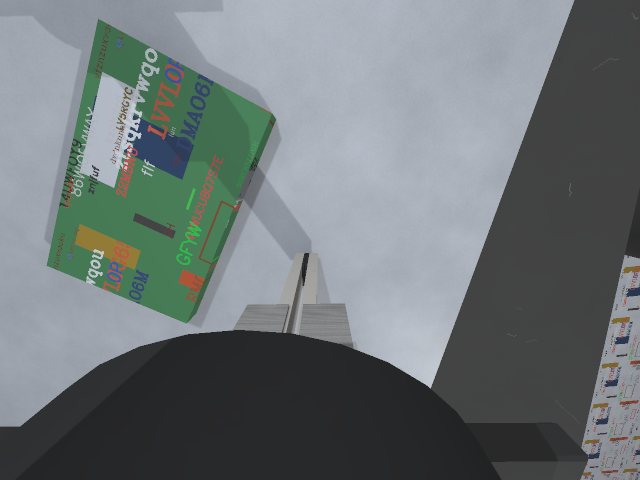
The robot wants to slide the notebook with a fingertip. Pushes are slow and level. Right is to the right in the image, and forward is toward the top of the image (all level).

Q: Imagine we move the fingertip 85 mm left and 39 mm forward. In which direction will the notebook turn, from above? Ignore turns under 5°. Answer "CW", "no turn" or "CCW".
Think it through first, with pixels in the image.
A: The push goes from [307, 262] to [170, 203].
In the image, it goes mostly left.
The center of mass is at [157, 195].
The push's line passes through the center of mass.
Pushing left, through the center of mass, slides it with almost no turn.
Answer: no turn
